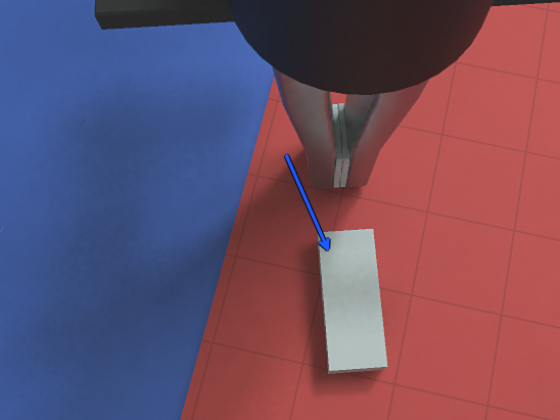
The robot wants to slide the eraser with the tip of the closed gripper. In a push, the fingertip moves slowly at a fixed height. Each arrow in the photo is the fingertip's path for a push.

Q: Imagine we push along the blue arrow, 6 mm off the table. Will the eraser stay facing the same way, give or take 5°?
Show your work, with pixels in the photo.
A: The push goes from (286, 156) to (327, 248).
In the photo, it goes mostly down.
The center of mass is at (350, 301).
The push's line passes through the center of mass.
Pushing down, through the center of mass, slides it with almost no turn.
Answer: Yes
